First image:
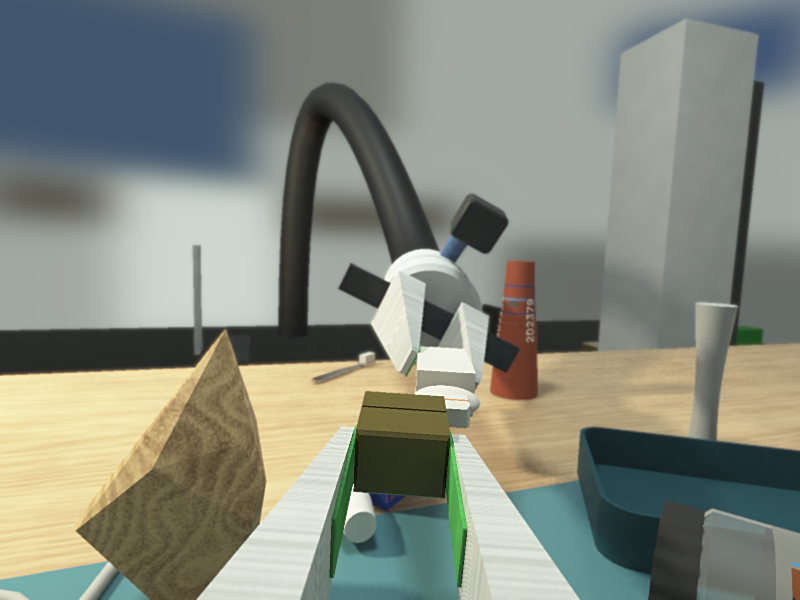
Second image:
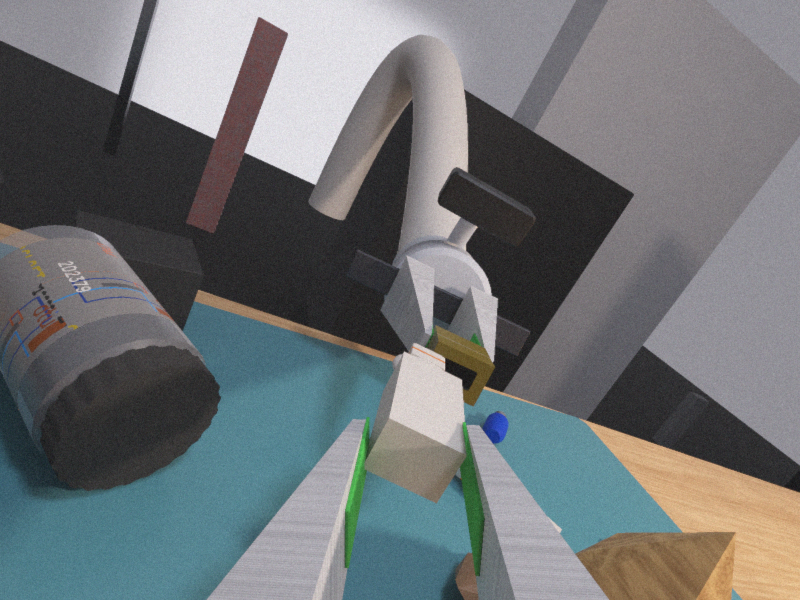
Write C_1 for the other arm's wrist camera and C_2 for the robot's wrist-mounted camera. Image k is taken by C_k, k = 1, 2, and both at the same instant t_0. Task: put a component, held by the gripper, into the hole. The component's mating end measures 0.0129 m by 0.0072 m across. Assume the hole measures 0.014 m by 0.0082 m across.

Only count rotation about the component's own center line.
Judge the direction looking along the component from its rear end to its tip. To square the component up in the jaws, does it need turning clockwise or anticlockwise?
Anticlockwise

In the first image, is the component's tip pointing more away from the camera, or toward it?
Toward
